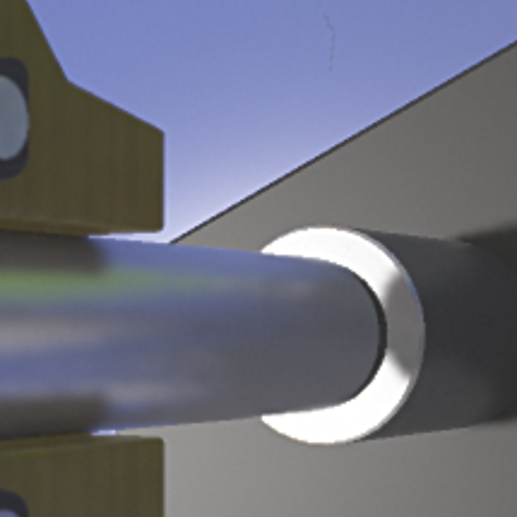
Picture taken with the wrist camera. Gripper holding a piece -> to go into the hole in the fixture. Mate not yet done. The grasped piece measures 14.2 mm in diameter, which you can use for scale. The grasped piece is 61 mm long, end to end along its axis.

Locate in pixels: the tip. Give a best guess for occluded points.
(310, 334)
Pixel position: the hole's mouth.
(318, 335)
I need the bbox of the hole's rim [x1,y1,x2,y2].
[252, 260, 387, 409]
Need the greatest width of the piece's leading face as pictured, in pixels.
136
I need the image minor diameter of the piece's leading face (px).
122
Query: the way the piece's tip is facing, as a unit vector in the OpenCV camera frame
[0.61, 0.00, 0.79]
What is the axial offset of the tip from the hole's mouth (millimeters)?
9.6
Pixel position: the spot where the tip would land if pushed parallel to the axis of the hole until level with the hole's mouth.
(357, 334)
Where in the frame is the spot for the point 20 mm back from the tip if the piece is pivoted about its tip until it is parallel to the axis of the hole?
(193, 334)
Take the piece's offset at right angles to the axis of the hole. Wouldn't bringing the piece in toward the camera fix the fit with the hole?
No
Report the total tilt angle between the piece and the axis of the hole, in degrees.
0
